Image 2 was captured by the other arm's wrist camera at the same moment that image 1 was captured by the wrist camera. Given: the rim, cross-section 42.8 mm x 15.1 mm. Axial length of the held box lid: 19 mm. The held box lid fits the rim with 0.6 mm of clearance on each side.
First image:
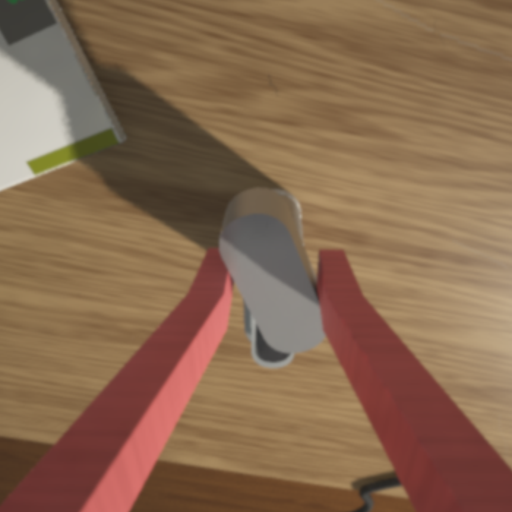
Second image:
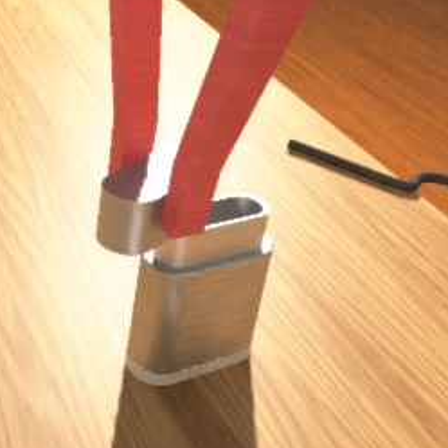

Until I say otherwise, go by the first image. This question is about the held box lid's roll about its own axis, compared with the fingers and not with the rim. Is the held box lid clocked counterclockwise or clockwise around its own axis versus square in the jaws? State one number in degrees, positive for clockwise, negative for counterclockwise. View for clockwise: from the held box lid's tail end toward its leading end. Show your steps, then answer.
Across its leading end, its midline runs from [247, 266] to [304, 246]
Square in the fingers, that would run from [245, 256] to [306, 257]
So it's rolled about 22° counterclockwise
So: -22
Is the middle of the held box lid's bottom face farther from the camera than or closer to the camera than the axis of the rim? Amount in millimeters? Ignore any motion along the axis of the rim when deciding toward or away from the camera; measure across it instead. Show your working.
The first image: leading end at [275, 256], rim at [273, 320]
The second image: leading end at [152, 223], rim at [215, 211]
Let g be the gap along the axis, d the offset away from the first image's camera, and s the offset to the right in the first image
s ≈ 0.5 mm
In the first image it looks -19.8 mm out along the axis: 0.6 g + 0.8 d = -19.8
In the second image it looks -7.6 mm out along the axis: 0.87 g + 0.33 d + 0.37 s = -7.6
Solving: g = 0.6 mm, d = -25.2 mm
So: Closer, 25.2 mm
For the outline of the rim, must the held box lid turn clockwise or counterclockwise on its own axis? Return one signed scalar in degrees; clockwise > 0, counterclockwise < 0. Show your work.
Across its leading end, its midline runs from [247, 266] to [304, 246]
Matched to the rim, that would run from [245, 256] to [306, 257]
So it's rolled about 22° counterclockwise
So: 22
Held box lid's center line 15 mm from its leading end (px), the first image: [276, 282]
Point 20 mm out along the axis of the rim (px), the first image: [272, 360]
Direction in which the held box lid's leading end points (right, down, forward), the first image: [0.02, -0.52, 0.85]
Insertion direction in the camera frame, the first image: [0.03, -0.52, 0.86]
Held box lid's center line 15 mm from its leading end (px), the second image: [158, 182]
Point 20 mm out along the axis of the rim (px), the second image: [225, 159]
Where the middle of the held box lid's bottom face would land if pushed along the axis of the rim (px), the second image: [152, 224]
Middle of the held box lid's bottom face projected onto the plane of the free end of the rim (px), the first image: [275, 256]
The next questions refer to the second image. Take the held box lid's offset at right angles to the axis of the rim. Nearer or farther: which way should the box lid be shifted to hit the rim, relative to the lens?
Farther
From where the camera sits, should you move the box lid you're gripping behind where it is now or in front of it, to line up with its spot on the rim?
Behind
